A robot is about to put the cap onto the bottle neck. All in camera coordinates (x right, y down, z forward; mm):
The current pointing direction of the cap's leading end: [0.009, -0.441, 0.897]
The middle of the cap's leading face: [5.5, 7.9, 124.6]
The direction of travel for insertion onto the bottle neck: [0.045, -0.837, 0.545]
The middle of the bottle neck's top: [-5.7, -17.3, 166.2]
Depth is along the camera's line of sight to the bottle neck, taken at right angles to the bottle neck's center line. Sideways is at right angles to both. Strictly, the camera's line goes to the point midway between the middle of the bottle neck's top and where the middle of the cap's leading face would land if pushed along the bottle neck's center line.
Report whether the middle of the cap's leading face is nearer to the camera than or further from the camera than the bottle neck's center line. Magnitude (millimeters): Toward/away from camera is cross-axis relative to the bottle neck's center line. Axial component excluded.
nearer, 21.6 mm
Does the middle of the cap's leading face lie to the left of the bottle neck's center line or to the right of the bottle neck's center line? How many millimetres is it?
right, 12.5 mm
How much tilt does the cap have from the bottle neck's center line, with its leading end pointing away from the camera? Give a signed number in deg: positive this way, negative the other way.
31
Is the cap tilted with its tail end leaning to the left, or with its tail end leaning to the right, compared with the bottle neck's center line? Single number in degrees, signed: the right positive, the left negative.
1
